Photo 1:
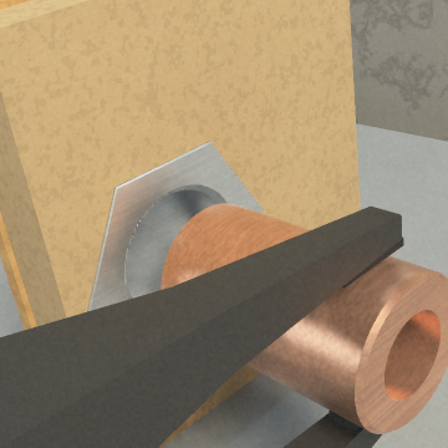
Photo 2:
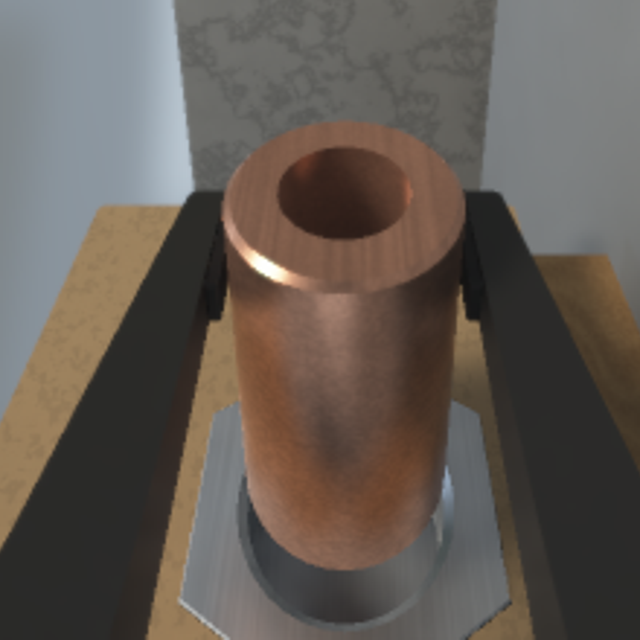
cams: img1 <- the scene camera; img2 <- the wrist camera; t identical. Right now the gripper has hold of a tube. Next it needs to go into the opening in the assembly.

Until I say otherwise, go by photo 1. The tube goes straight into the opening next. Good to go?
Yes. It's lined up and straight, so push it straight in.

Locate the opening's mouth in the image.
(183, 256)

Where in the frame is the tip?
(214, 269)

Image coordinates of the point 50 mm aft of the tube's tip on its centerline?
(354, 330)

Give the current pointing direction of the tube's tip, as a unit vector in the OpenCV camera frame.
[-0.65, -0.27, 0.71]

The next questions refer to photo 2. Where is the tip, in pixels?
(345, 453)

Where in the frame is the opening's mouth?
(345, 496)

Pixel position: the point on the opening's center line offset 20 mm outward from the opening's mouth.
(345, 432)

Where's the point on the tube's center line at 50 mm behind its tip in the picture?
(344, 264)

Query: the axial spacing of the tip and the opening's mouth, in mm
13.4 mm

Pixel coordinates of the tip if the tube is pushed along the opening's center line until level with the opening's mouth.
(345, 495)

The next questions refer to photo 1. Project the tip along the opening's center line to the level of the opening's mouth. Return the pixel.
(184, 256)
